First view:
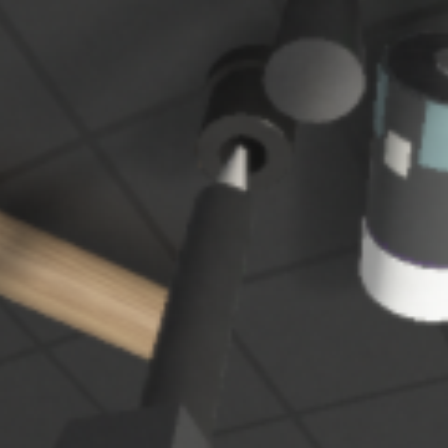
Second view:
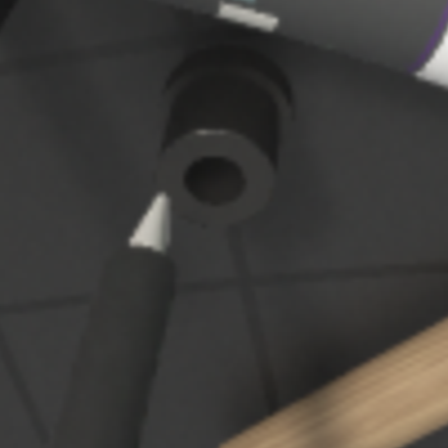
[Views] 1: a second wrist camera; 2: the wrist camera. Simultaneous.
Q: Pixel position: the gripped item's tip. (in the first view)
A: [239, 150]
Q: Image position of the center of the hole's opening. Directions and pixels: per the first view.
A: [243, 155]
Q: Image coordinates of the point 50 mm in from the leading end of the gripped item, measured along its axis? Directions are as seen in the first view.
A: [196, 322]
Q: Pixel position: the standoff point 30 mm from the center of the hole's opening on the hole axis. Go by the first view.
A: [224, 247]
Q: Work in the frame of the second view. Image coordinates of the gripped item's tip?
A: [162, 198]
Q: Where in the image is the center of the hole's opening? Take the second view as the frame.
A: [214, 180]
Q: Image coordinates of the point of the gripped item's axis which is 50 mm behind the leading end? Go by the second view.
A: [100, 422]
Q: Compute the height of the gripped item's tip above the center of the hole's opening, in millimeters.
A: 9.3 mm
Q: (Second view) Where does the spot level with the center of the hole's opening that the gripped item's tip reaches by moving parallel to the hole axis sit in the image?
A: [169, 166]
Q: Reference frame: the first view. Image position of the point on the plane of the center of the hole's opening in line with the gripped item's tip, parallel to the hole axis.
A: [245, 124]
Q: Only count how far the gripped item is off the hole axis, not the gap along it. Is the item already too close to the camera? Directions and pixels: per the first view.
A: Yes
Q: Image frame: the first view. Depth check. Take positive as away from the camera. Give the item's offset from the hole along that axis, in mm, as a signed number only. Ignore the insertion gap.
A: -8.0
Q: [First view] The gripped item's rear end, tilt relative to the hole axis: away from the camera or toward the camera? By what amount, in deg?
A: Toward, 2°
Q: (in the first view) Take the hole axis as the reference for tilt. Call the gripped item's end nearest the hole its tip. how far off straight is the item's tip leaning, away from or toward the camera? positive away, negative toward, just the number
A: +2°
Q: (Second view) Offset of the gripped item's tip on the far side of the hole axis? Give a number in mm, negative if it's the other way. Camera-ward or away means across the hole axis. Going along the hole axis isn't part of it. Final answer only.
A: -1.4
